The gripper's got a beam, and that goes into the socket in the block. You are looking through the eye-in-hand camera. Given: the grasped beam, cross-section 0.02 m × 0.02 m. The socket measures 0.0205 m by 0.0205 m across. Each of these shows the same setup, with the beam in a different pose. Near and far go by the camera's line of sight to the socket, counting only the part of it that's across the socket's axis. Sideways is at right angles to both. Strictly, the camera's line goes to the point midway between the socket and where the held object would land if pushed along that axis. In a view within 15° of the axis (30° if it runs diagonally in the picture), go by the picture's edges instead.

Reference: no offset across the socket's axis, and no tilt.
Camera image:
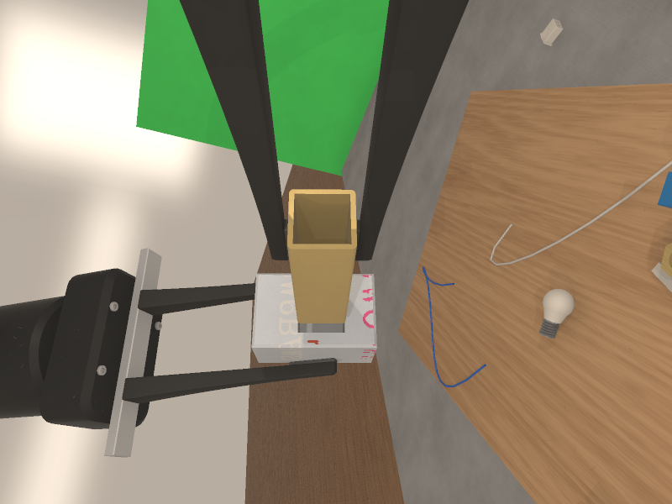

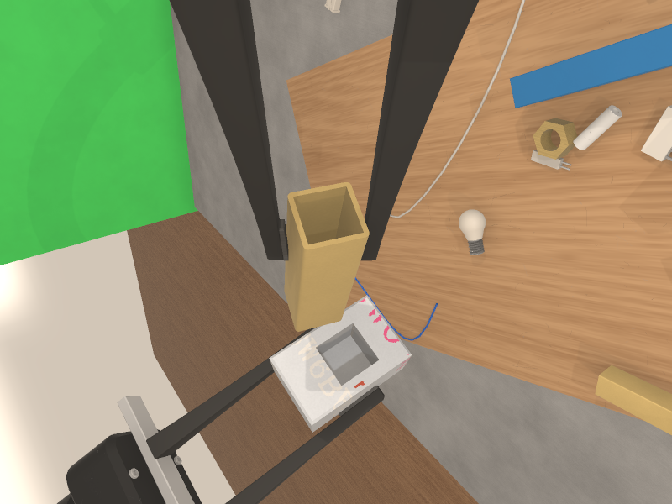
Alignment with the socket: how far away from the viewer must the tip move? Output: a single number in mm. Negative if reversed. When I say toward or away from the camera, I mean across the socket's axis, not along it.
-13.9
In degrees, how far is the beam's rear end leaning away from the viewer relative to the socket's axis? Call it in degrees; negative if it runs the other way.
+3

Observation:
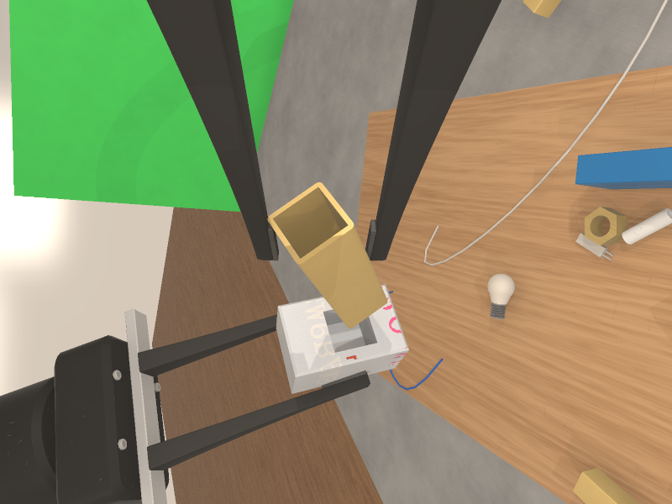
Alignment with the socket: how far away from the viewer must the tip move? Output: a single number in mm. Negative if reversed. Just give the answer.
-1.7
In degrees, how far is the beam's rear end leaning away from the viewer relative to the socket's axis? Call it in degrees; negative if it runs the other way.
-14

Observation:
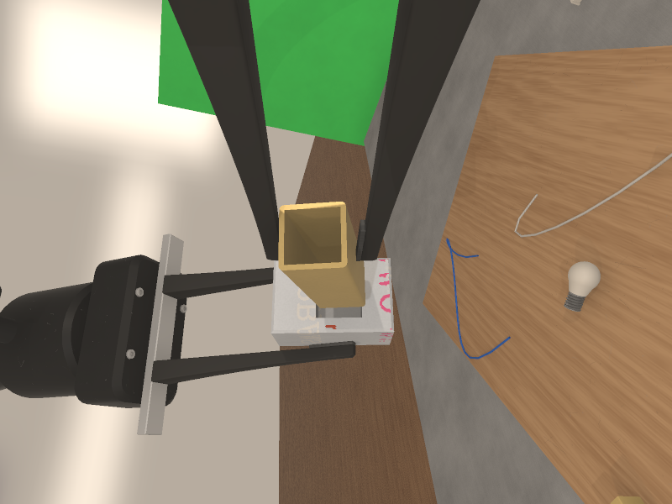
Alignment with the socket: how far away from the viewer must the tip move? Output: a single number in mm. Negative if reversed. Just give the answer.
-0.9
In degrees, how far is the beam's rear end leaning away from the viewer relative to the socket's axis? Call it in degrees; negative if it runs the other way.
-6
